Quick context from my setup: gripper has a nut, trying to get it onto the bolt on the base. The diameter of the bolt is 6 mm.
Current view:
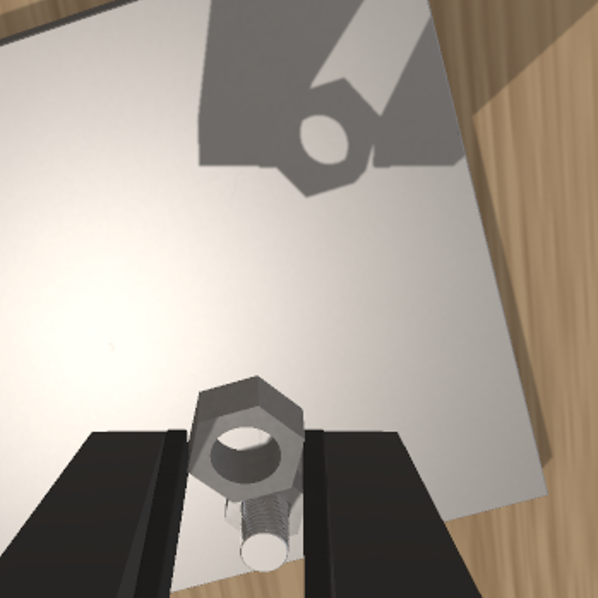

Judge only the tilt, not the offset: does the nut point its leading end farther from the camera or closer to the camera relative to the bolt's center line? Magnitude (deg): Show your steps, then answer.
If it were straight, the nut would be seen about 28° from end-on
It's seen about 36° from end-on
Its rear end leans 36 - 28 = 8° farther from the camera, so its leading end points closer to the camera
=> 8° closer
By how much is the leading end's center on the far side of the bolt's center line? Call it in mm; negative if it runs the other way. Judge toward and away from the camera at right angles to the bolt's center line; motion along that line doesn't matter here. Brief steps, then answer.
Leading end at (245, 422), bolt at (264, 552)
Gap along the axis ≈ 21.0 mm
Pushed straight on, it lands at (252, 332)
Its miss has a component of 218.5 px closer to the camera
Scale that way ≈ 7.73 px/mm
Offset = 218.5 / 7.73 = 28.3 mm
=> -28.3
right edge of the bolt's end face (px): (288, 553)
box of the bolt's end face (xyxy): [239, 532, 288, 572]
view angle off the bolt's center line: 34°
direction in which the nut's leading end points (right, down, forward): [-0.04, -0.60, 0.80]
